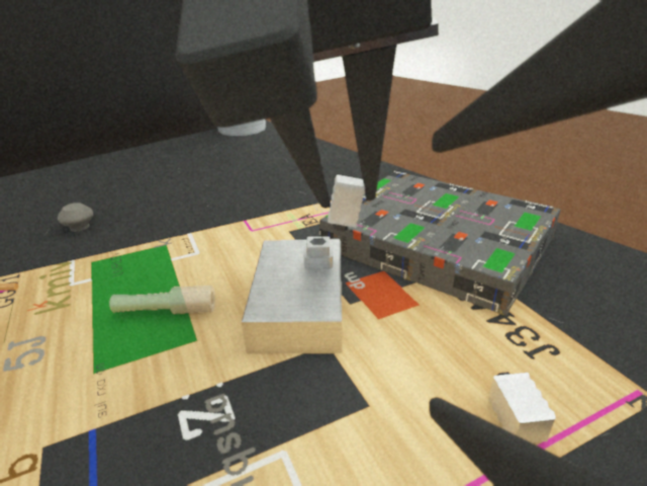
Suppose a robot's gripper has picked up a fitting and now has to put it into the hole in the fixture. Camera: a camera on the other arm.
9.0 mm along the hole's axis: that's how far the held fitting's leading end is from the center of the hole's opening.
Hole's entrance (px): [318, 241]
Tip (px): [339, 228]
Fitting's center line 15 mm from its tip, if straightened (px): [339, 206]
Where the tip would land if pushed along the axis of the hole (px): [340, 241]
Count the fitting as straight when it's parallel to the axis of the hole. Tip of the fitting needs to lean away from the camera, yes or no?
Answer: Yes
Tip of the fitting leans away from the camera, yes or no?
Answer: No
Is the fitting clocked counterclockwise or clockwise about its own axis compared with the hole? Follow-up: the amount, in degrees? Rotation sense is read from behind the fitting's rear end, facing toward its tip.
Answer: Can't tell exactly from this view: probably between 9° clockwise and 21° counterclockwise. A closer look or another angle would help.
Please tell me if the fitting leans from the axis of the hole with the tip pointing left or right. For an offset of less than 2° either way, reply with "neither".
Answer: Left
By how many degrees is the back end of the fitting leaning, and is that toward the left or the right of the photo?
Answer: 12°, toward the right.
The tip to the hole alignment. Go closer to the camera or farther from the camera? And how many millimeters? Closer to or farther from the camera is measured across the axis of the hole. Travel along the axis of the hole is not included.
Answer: 1 mm farther
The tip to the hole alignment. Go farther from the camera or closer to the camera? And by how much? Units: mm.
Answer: 1 mm farther
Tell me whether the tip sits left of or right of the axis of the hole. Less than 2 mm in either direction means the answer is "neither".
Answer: Right
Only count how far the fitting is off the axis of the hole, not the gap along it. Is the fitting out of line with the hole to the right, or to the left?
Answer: right
